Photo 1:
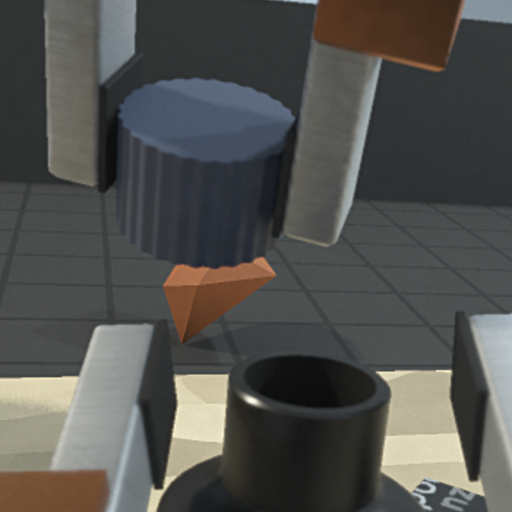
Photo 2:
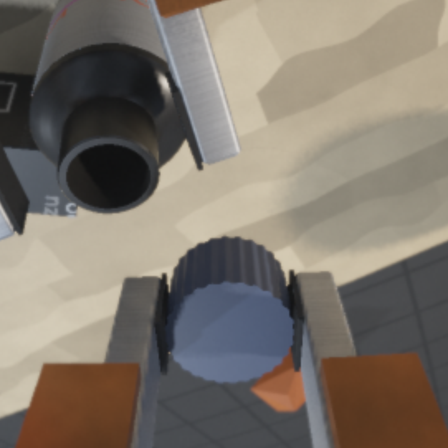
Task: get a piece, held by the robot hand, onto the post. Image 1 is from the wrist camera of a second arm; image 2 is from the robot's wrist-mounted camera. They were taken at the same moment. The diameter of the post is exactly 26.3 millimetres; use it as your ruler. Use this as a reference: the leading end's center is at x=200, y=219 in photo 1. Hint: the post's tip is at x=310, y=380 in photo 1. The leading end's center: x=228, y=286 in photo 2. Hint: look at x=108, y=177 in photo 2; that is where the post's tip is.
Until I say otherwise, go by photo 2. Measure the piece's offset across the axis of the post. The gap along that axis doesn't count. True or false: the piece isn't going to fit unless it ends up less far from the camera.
True
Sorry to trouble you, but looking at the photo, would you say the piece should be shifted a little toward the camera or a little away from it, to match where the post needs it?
toward
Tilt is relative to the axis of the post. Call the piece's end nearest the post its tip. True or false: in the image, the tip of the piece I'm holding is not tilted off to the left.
True
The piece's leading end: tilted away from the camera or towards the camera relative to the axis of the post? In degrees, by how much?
17.9 degrees away
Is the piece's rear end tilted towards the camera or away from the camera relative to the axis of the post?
towards
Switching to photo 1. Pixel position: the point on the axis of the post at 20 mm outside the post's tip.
x=323, y=260
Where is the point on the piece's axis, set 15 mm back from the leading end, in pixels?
x=207, y=149
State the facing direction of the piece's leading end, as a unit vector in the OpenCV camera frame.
[-0.14, 0.78, 0.61]
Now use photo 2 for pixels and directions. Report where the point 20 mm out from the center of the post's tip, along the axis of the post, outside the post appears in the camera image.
x=107, y=235
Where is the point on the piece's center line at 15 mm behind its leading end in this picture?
x=229, y=320
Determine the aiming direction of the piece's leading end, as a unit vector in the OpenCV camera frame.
[-0.01, -0.54, 0.84]
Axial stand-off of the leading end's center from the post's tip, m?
0.016 m
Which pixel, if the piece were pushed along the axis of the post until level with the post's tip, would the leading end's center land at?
x=220, y=242
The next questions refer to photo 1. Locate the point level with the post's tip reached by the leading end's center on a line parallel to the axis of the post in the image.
x=195, y=302
